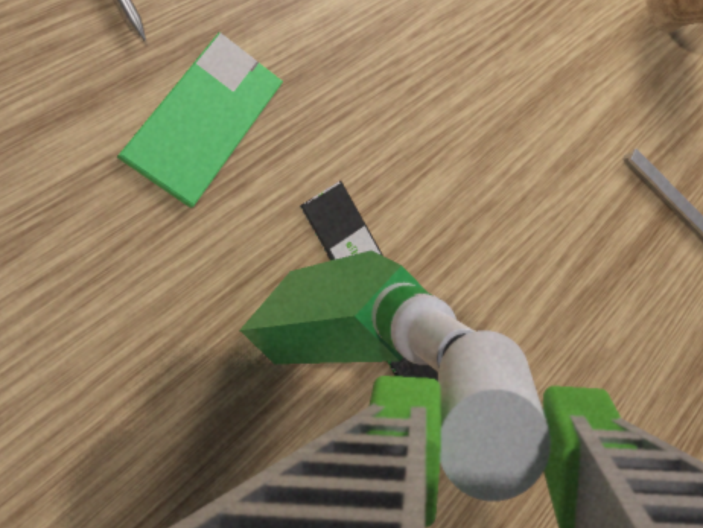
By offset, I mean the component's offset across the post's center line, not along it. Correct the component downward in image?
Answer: No
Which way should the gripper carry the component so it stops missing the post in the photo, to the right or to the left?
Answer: It should carry it to the left.
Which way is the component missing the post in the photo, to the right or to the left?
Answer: It's missing it to the right.
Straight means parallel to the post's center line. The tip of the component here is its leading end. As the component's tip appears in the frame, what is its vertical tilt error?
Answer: Tip tilted up
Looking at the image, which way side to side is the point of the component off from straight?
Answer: Right
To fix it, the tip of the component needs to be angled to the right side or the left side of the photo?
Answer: It needs to be angled to the left side.
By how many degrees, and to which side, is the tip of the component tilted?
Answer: 19° to the right
